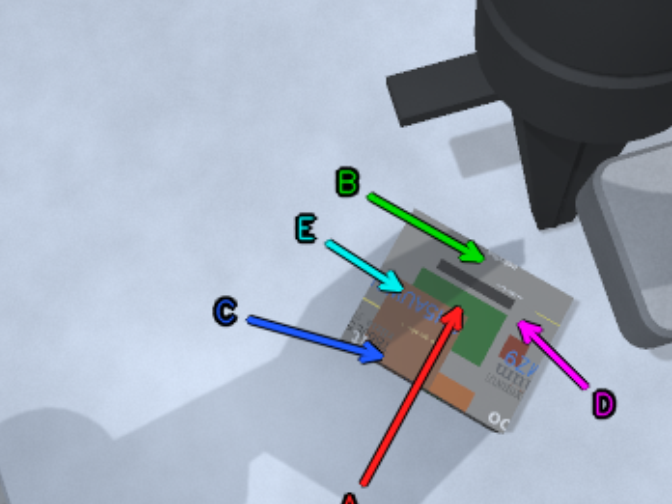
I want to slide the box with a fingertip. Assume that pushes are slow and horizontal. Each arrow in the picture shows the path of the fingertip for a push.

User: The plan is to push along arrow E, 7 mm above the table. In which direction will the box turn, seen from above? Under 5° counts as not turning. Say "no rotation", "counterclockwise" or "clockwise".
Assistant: no rotation
